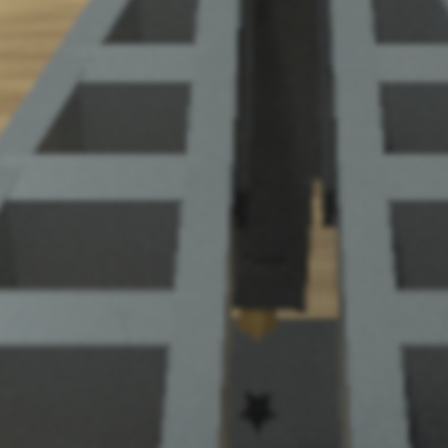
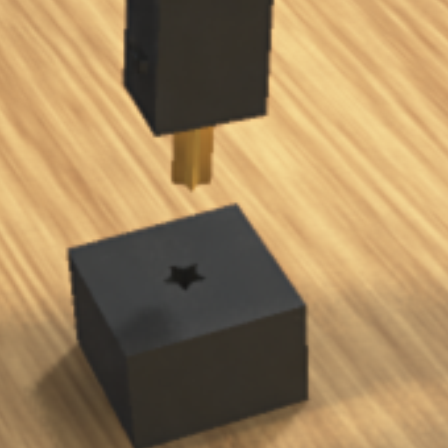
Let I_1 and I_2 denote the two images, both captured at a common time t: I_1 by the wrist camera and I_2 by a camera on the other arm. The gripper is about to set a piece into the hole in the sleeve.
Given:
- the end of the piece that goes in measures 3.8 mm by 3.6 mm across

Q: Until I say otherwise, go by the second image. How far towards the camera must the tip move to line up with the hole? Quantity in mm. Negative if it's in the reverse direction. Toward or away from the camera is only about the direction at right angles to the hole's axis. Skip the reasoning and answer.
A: 0.5
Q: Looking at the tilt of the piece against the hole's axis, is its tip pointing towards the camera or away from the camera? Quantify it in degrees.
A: away, 2 degrees
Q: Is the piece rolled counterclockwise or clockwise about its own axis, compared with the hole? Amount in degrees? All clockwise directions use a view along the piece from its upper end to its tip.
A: 0 degrees
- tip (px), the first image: (256, 324)
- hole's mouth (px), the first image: (257, 410)
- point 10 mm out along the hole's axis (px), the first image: (256, 346)
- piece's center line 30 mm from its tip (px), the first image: (272, 88)
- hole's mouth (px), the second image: (184, 276)
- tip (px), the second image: (190, 179)
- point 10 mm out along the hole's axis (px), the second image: (178, 193)
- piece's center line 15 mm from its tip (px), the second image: (196, 47)
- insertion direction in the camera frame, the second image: [0.02, 0.79, 0.61]
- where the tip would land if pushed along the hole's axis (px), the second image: (196, 272)
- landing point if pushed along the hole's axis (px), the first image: (257, 395)
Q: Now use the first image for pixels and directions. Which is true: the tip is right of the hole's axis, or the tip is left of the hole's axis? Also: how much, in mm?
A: 0.0 mm
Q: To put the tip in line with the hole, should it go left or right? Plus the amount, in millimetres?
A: 0.0 mm
